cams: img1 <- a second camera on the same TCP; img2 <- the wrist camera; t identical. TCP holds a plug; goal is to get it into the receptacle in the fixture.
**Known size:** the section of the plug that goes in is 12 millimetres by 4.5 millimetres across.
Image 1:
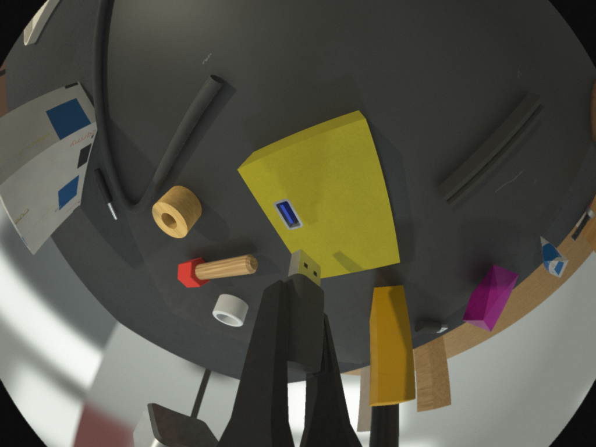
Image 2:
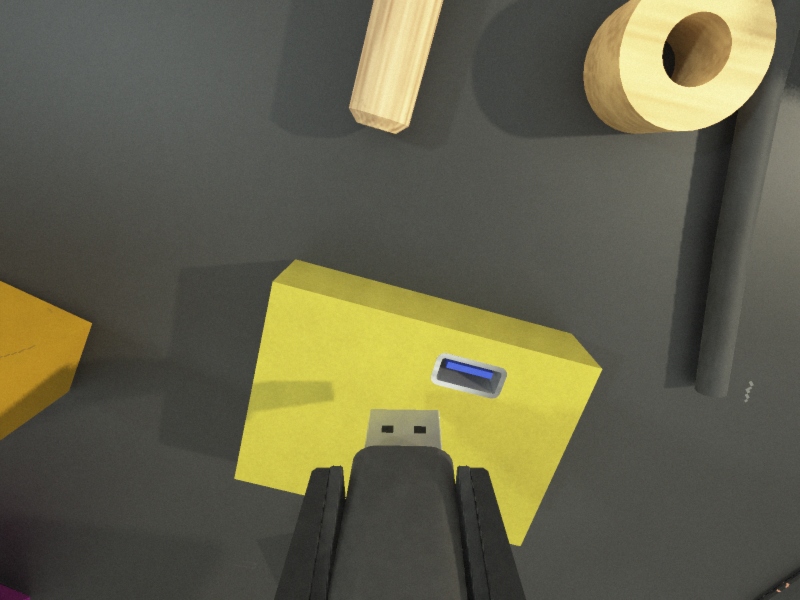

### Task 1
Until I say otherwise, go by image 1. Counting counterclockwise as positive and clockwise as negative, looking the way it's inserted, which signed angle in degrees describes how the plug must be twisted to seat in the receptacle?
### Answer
-15°
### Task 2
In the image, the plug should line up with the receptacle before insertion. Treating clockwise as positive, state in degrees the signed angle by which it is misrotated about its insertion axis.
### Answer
-15°
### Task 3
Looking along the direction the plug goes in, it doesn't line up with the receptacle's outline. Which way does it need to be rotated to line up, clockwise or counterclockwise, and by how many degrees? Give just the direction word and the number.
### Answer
clockwise 15
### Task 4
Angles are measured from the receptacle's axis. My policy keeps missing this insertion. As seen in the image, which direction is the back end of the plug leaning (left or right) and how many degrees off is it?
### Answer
Right, 3 degrees
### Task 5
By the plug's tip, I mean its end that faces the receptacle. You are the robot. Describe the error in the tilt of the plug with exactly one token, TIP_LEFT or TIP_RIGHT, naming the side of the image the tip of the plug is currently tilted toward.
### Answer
TIP_LEFT
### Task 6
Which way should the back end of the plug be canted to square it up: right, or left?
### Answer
It should be canted left.
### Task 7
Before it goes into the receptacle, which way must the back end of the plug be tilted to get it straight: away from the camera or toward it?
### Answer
The back end must be tilted 2° away from the camera.
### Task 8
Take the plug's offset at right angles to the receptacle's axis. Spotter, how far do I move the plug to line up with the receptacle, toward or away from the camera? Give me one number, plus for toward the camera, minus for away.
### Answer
+7 mm
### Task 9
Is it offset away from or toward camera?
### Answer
Away
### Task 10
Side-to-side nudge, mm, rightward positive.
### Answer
-11 mm
